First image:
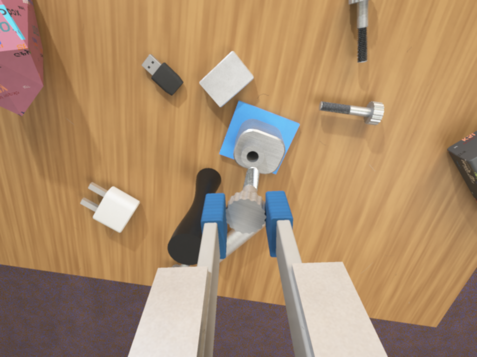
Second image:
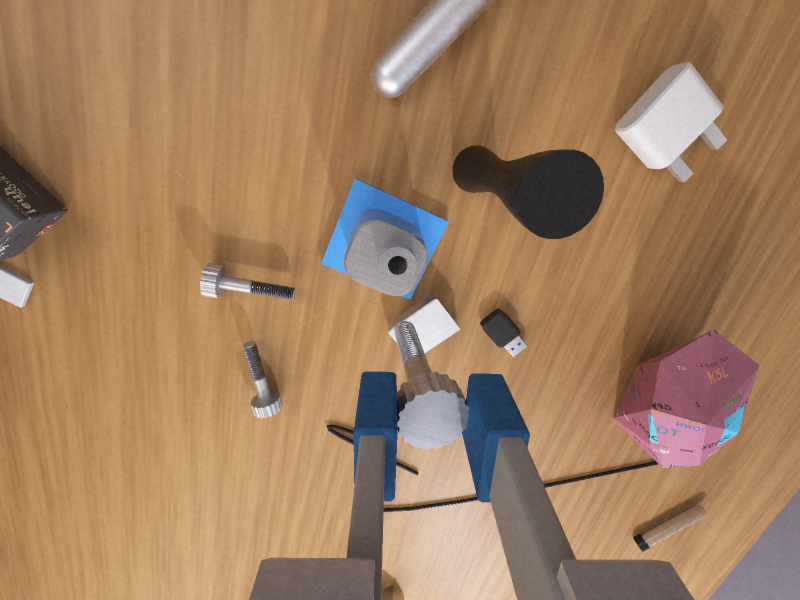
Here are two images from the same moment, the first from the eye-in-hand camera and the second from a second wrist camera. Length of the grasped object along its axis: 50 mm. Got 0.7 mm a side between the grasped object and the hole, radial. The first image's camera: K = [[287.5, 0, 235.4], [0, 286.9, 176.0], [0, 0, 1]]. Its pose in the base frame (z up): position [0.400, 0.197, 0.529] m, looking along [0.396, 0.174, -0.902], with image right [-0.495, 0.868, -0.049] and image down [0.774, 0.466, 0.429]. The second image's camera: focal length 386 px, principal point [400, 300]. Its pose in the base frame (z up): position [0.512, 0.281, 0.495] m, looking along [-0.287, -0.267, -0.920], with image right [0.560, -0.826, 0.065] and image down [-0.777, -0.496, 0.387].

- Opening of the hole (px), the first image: [252, 156]
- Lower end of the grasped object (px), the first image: [253, 172]
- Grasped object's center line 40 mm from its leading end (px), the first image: [247, 205]
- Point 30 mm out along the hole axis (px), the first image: [252, 172]
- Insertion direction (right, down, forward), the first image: [0.05, -0.43, 0.90]
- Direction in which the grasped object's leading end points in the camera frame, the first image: [0.13, -0.42, 0.90]
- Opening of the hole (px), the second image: [397, 265]
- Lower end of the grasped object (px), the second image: [404, 329]
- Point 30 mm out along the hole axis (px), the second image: [402, 287]
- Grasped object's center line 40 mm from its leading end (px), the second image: [426, 397]
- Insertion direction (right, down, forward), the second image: [-0.07, -0.39, 0.92]
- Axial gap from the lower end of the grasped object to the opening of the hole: 5.00 cm
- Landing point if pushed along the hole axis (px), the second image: [396, 283]
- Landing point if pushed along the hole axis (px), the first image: [252, 145]

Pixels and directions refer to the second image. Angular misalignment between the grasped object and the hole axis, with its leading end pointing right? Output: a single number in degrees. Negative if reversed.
-4

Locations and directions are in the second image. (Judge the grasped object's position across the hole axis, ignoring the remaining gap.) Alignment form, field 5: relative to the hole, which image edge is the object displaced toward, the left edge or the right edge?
Left edge

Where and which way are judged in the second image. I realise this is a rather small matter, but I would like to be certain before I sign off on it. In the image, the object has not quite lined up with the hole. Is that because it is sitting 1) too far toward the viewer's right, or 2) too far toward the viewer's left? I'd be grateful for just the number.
2

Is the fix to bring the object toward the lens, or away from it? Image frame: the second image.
Toward the lens, 8.9 mm.

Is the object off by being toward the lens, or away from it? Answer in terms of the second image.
Away from the lens, 8.9 mm.

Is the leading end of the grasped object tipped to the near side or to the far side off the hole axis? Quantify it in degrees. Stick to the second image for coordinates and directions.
Near side, 1°

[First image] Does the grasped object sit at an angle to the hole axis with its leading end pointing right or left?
Right
